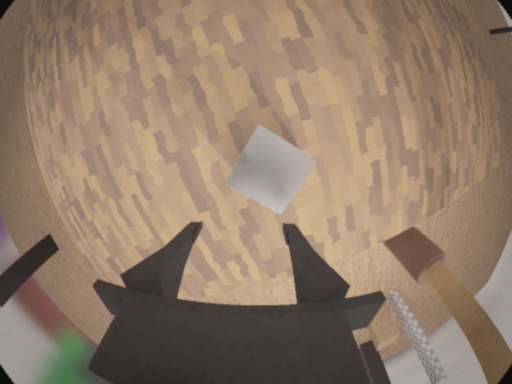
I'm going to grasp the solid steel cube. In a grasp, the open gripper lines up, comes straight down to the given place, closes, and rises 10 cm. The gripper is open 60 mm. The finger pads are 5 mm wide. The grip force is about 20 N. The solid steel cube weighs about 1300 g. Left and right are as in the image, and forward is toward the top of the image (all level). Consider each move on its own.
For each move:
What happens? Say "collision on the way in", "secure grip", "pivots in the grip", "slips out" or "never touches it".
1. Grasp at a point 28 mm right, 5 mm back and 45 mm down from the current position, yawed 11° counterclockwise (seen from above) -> slips out
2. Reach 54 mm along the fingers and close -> collision on the way in
